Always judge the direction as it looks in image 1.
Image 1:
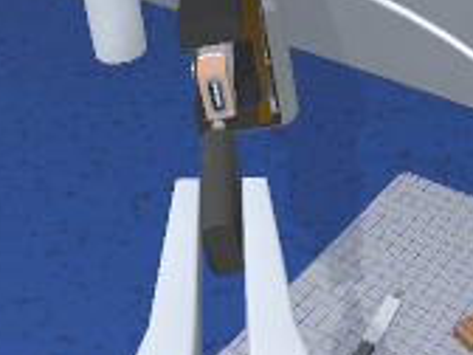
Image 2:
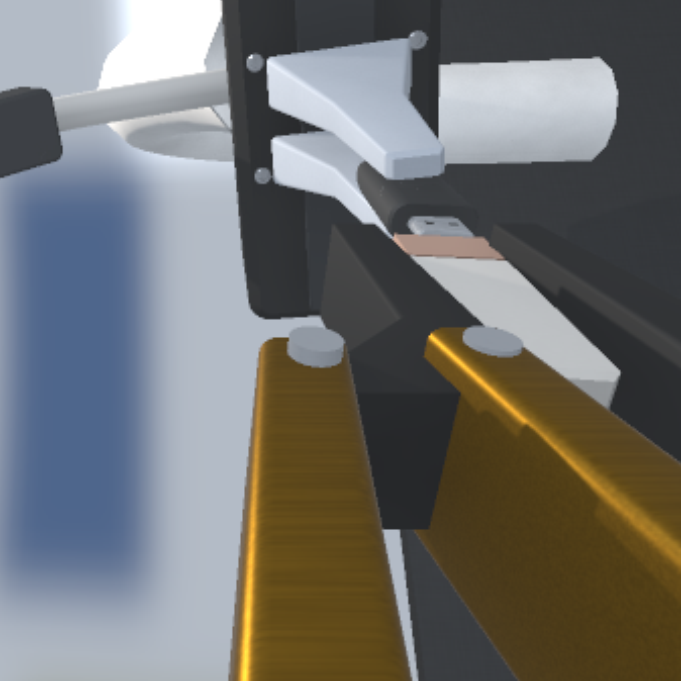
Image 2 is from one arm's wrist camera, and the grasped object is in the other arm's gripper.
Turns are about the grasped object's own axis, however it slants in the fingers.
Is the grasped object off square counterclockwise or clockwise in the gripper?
counterclockwise
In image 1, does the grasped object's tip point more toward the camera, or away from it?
away
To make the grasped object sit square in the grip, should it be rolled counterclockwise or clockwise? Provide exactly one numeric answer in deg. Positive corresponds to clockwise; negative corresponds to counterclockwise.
9
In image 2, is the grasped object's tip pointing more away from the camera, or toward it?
toward
